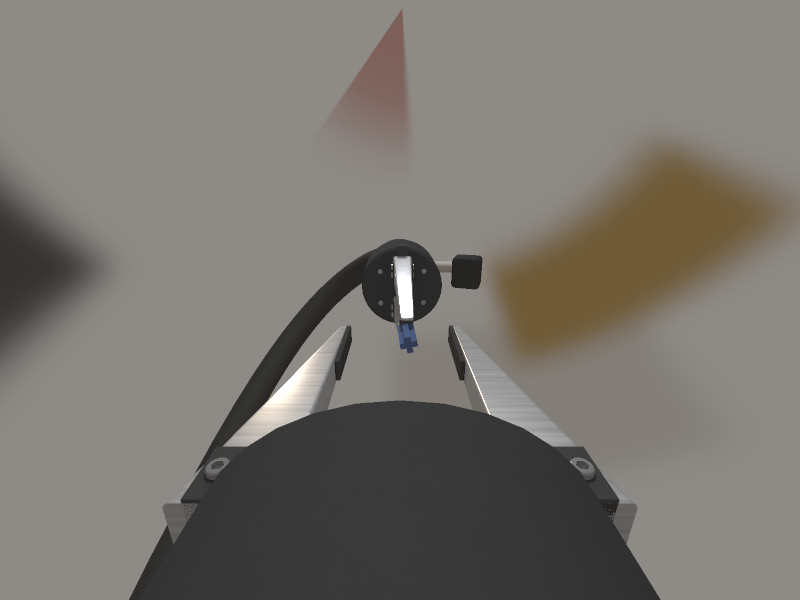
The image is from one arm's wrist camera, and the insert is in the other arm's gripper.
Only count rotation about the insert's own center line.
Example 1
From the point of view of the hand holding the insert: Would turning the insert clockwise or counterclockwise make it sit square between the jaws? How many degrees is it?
Counterclockwise, 10.7°
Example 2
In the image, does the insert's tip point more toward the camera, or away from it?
Toward
